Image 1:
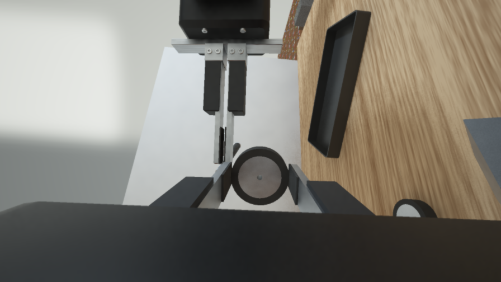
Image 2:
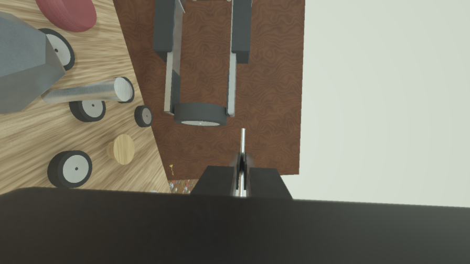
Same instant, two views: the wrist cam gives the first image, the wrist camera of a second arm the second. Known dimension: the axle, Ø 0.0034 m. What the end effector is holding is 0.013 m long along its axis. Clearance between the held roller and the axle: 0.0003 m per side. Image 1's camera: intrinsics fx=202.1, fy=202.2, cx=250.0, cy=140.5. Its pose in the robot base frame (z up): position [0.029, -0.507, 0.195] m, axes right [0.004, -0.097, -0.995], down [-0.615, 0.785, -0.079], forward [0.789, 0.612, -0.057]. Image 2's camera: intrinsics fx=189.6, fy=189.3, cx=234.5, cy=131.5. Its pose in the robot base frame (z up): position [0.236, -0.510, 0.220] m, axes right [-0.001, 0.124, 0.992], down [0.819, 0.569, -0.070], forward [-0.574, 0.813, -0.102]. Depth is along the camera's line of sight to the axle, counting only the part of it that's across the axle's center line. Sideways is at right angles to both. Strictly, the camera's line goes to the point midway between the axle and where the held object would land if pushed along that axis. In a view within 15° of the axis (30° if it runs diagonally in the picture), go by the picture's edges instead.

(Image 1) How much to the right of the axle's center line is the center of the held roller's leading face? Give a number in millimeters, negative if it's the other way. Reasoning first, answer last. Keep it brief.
Leading end at (259, 172), axle at (217, 171)
Gap along the axis ≈ 2.9 mm
Pushed straight on, it lands at (259, 171)
Its miss has a component of 39.5 px right
Scale that way ≈ 1.23 px/mm
Offset = 39.5 / 1.23 = 32.1 mm
Answer: 32.1
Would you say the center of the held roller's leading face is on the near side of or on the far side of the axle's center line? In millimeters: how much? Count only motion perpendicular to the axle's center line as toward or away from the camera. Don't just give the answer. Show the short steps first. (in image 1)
Image 1: leading end at (259, 172), axle at (217, 171)
Image 2: leading end at (200, 123), axle at (243, 128)
Let g be the gap along the axis, d the offset away from image 1's camera, and s the offset to the right in image 1
s ≈ 32.2 mm
In image 1 it looks -19.6 mm out along the axis: 0.34 g + 0.9 d - 0.26 s = -19.6
In image 2 it looks 3.0 mm out along the axis: 1.0 g - 0.09 d - 0.03 s = 3.0
Solving: g = 2.7 mm, d = -13.5 mm
Answer: Near side, 13.5 mm
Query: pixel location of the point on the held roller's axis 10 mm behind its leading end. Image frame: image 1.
(259, 176)
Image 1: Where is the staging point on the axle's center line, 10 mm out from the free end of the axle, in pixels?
(214, 175)
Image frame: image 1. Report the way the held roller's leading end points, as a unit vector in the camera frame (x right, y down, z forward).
[0.05, -0.13, 0.99]
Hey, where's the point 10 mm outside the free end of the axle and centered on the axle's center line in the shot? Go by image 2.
(243, 116)
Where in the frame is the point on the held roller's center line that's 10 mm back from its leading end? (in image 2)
(201, 111)
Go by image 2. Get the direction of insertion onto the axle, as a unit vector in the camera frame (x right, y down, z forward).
[-0.04, 1.00, -0.07]
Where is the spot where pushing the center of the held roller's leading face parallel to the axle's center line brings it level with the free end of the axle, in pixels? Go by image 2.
(200, 127)
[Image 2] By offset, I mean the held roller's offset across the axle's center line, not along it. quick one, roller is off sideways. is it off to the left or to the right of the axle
to the left
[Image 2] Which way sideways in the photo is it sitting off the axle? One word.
left
